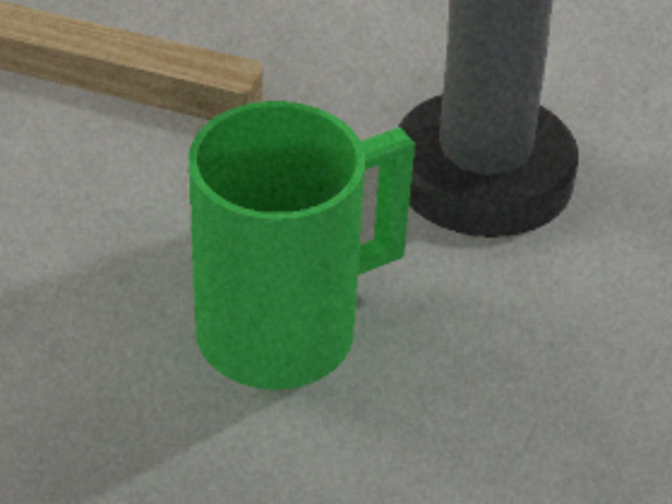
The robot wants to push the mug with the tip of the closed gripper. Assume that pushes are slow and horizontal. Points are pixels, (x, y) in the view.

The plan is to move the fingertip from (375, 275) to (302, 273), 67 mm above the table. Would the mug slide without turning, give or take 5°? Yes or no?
No
